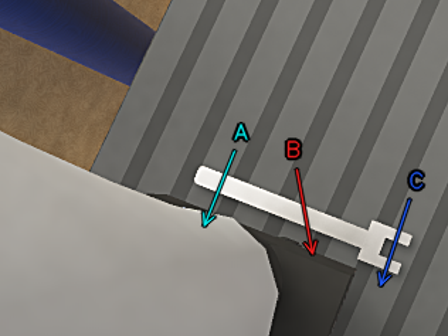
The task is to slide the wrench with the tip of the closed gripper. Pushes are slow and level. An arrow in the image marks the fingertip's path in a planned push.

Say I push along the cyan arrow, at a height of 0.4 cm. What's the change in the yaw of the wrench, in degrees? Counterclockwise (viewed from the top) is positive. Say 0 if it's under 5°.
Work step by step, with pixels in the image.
The push goes from [234, 150] to [204, 225].
In the image, it goes mostly down.
The center of mass is at [310, 217].
The push's line passes left of the center of mass.
Pushing down, left of the center of mass, turns it counterclockwise.
Answer: 27
